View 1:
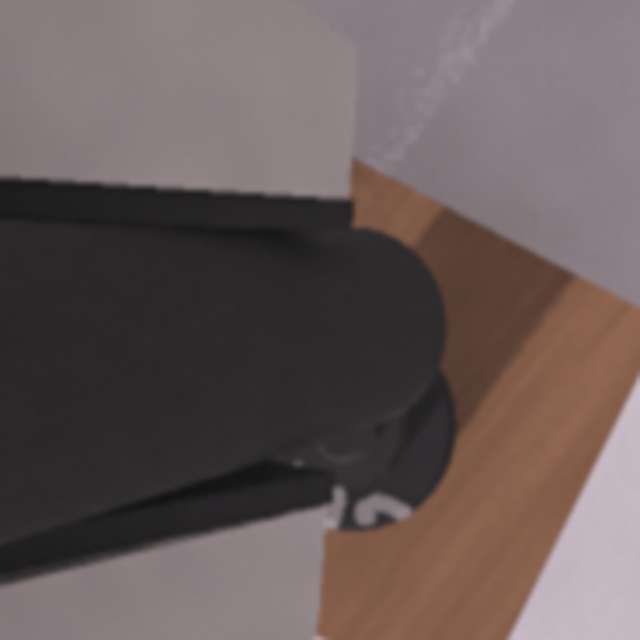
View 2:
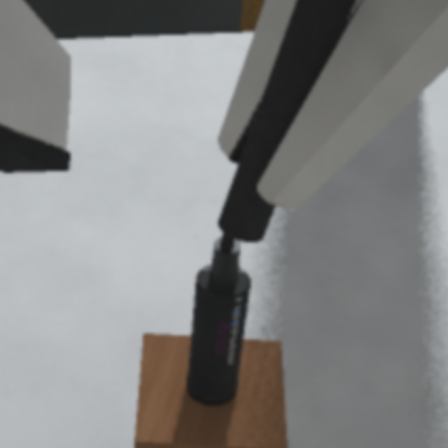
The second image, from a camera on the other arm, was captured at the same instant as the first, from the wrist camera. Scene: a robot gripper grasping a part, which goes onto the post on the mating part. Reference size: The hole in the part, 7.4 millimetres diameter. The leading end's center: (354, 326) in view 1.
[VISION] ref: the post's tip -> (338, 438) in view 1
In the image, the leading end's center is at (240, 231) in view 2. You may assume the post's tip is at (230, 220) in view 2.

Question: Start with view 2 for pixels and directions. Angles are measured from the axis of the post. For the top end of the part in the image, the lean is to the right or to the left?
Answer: right
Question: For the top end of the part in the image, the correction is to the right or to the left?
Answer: left
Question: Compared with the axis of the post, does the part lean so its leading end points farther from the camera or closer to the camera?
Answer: closer
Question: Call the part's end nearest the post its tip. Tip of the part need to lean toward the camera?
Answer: No
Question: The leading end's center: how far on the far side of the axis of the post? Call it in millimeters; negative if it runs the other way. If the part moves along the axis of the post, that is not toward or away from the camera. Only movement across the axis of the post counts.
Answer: -6
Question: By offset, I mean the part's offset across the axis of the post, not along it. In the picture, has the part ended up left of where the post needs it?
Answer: No
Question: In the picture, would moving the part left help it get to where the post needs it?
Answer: Yes
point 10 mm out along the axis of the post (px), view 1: (326, 445)
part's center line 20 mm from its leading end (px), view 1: (184, 350)
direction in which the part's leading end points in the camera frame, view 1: [0.26, 0.05, 0.96]
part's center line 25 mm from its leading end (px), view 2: (278, 127)
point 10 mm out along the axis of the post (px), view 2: (234, 184)
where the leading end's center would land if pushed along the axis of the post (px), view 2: (239, 237)
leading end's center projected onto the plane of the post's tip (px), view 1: (355, 327)
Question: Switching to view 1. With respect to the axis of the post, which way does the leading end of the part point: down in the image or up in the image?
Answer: up
